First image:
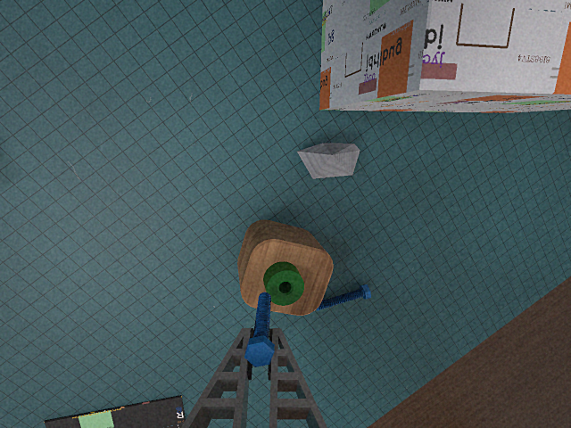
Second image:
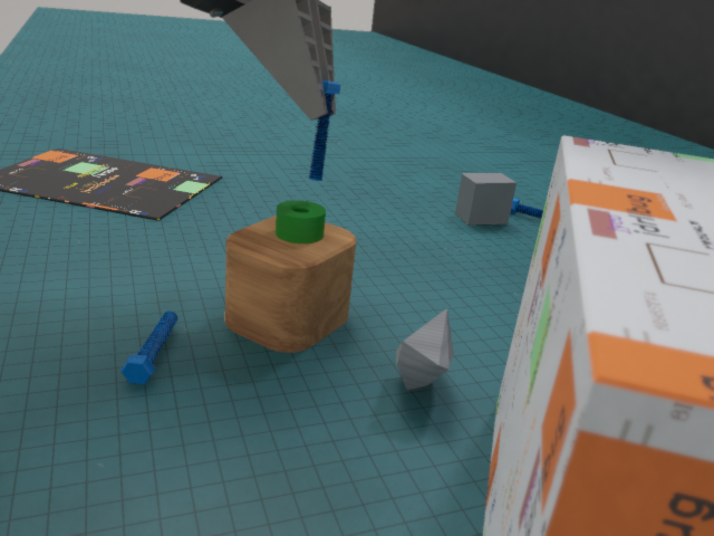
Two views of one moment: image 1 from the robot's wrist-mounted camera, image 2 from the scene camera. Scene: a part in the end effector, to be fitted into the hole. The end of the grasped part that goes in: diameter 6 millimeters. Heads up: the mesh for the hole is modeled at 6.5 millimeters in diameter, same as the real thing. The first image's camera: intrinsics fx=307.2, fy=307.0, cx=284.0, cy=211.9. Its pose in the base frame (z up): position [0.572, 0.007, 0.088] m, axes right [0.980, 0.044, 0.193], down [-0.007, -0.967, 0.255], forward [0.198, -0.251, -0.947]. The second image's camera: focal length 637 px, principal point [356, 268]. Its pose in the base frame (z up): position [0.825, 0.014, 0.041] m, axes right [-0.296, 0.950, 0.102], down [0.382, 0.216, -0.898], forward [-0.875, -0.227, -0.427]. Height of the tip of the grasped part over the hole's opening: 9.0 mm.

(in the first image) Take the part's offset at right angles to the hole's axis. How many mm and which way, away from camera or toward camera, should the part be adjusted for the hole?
4.5 mm away from the camera.
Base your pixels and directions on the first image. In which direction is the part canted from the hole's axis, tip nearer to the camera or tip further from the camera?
Further
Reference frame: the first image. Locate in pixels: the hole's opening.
[285, 288]
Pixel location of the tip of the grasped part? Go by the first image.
[264, 297]
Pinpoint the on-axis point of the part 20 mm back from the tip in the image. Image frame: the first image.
[262, 323]
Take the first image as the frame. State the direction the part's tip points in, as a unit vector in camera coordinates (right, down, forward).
[-0.01, -0.25, 0.97]
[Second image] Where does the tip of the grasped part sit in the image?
[315, 179]
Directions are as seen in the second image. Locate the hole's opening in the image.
[301, 208]
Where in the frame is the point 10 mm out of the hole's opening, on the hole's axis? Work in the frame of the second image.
[302, 184]
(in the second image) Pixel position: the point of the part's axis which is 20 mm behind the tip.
[322, 129]
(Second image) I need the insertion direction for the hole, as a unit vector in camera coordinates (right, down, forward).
[-0.10, 0.90, 0.43]
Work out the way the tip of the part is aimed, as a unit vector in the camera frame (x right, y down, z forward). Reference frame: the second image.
[-0.15, 0.95, 0.26]
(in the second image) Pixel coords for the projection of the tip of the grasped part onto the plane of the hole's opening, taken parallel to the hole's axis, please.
[313, 200]
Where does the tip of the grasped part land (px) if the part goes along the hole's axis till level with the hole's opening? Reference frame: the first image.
[262, 288]
